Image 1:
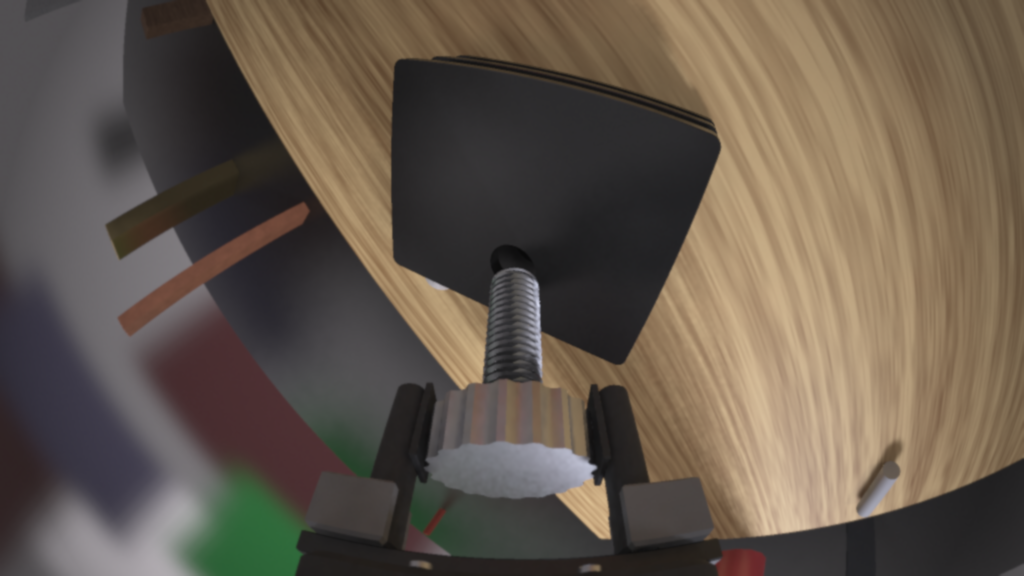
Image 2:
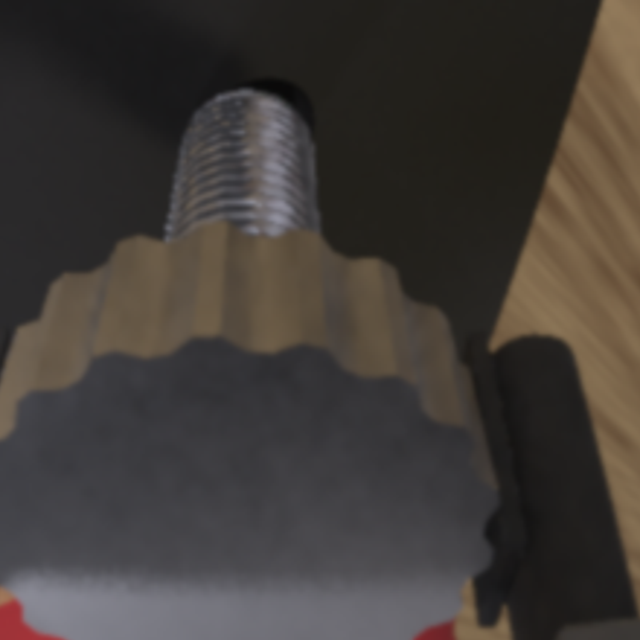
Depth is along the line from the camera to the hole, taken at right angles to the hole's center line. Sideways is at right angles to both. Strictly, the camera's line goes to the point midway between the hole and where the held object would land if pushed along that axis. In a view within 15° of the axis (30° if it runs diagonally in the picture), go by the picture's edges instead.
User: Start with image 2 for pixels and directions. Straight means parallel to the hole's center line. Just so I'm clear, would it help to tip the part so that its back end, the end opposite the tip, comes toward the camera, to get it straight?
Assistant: No
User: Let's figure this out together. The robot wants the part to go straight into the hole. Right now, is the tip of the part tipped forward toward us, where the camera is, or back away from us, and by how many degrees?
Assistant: Back away from us, 21 degrees.
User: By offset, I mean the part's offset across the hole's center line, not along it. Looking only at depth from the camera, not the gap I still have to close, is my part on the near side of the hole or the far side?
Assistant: It's on the near side.
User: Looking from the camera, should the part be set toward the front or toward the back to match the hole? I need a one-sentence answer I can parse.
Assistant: It should be set toward the back.
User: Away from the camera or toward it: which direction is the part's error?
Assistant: Toward the camera.
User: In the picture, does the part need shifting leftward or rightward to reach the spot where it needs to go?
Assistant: It needs shifting rightward.
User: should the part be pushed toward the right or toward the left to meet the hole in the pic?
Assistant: toward the right
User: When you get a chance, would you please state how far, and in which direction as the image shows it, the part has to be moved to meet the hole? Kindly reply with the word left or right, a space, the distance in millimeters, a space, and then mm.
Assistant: right 1.9 mm
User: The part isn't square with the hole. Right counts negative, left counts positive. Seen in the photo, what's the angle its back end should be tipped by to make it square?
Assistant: -17°
